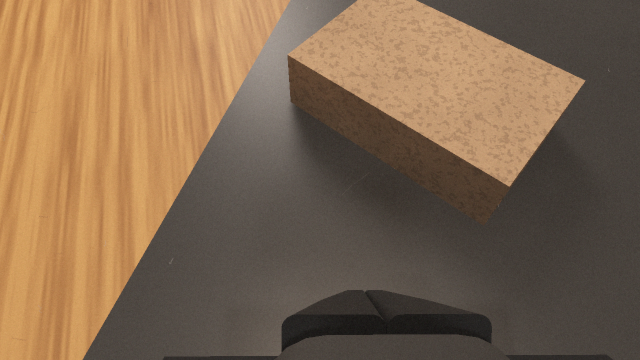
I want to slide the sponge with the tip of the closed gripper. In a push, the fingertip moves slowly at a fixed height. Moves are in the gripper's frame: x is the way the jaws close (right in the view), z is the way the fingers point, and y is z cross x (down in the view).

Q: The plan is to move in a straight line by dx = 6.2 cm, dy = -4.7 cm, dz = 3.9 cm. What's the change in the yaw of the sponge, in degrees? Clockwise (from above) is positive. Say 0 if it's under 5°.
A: -19

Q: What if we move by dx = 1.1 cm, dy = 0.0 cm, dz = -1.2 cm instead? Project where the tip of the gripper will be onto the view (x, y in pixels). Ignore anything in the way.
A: (405, 330)

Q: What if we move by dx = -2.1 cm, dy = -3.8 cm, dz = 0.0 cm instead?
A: (302, 202)

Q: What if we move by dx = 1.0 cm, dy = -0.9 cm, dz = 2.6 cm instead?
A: (382, 264)

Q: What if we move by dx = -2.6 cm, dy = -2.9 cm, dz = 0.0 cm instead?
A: (285, 231)
